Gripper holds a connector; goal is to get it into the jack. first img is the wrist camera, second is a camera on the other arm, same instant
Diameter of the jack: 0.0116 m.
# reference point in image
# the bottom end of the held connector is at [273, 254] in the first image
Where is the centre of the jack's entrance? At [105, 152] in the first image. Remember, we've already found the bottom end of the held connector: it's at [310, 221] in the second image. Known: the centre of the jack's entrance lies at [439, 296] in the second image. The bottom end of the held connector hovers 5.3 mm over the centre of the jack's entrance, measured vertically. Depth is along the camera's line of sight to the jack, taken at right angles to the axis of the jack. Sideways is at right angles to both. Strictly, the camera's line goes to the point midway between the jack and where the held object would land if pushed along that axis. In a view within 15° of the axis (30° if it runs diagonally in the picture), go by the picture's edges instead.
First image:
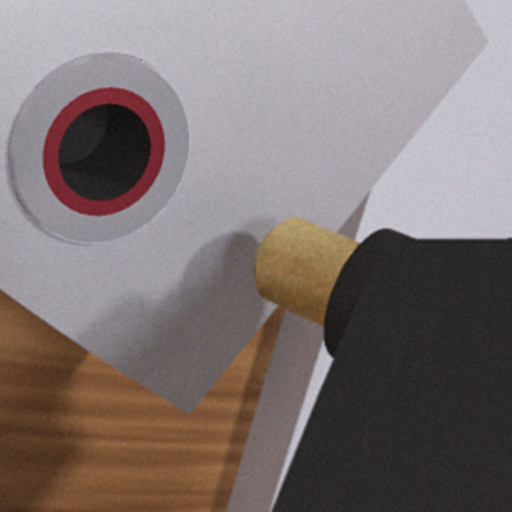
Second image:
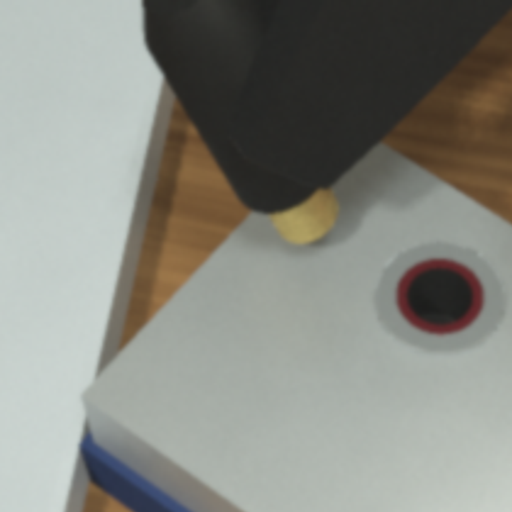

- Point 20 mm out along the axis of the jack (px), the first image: [182, 215]
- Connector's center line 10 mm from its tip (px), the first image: [337, 283]
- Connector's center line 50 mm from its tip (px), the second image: [193, 8]
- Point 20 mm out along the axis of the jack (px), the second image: [448, 224]
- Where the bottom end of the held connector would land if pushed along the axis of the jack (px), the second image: [310, 239]
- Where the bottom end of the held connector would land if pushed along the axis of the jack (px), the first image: [251, 239]

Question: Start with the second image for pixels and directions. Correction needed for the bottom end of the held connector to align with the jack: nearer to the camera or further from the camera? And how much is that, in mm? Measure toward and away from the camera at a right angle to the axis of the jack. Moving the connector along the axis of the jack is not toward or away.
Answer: Nearer, 10.4 mm

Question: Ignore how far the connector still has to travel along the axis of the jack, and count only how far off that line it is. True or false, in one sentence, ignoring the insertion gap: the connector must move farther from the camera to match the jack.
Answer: False, it must not move farther from the camera.

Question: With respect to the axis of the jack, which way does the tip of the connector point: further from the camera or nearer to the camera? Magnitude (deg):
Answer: 0°

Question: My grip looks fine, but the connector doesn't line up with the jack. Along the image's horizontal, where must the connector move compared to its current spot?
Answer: To the right of it.
